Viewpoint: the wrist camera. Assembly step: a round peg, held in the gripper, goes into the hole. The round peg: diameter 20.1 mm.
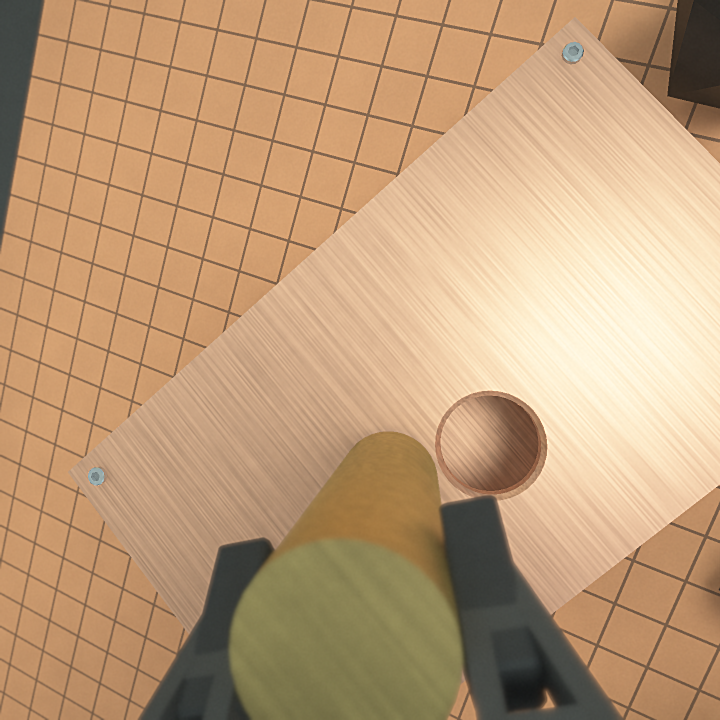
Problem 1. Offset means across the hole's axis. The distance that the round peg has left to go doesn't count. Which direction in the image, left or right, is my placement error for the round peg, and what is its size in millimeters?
Left, 20.8 mm

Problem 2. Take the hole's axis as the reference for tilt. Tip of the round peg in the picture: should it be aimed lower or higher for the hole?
lower

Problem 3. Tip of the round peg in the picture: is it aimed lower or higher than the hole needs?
higher

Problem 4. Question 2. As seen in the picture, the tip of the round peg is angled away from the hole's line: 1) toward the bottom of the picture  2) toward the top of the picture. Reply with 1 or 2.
2

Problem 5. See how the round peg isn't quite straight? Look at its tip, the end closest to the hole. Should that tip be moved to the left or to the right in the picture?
Right

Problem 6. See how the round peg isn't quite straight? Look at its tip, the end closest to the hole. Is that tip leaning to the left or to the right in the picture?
Left

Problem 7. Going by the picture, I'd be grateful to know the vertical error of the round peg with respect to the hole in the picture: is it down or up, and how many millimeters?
Down, 7.2 mm

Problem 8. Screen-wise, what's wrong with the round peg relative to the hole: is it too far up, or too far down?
It's too far down on the screen.
